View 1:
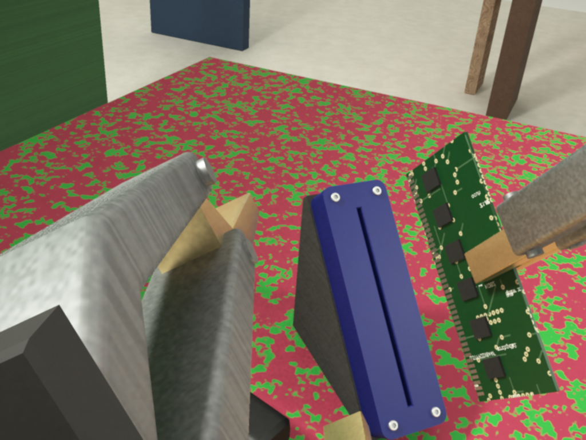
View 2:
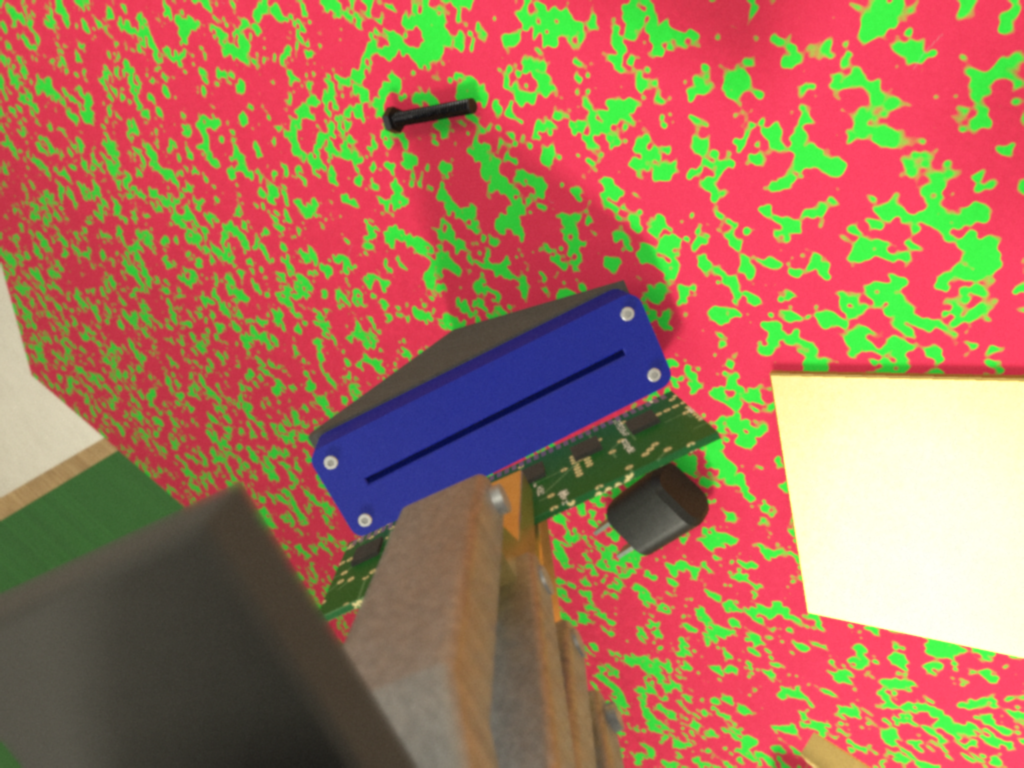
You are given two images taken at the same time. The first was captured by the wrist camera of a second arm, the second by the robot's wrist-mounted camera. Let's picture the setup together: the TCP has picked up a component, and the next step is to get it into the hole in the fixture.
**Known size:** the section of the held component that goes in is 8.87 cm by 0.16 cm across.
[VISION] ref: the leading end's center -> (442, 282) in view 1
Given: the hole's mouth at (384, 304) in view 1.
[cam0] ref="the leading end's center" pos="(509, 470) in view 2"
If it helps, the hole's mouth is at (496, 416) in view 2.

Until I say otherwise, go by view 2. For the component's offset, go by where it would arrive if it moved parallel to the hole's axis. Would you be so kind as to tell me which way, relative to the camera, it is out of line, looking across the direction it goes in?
Toward the camera

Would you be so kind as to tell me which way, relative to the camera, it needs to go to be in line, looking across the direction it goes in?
Away from the camera

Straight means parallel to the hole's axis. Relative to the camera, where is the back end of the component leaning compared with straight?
Toward the camera

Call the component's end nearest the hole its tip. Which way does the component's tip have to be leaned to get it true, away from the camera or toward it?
Toward

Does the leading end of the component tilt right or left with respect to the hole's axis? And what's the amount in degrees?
right, 4.7 degrees

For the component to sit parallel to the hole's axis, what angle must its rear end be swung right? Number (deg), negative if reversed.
4.7

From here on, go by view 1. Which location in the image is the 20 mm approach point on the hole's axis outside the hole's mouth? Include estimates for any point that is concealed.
(406, 297)

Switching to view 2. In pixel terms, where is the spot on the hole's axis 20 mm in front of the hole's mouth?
(503, 436)

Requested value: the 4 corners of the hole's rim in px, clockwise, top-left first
(370, 476), (618, 351), (621, 357), (373, 482)

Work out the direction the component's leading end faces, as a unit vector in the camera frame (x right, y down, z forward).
[-0.03, -0.20, 0.98]

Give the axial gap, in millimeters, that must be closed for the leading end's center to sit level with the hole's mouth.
47.4 mm

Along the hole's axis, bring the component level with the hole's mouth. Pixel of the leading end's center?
(489, 416)

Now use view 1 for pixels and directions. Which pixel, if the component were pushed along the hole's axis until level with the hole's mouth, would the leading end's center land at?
(384, 299)

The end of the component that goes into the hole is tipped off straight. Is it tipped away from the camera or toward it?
toward

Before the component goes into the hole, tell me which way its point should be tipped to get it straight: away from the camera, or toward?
Away
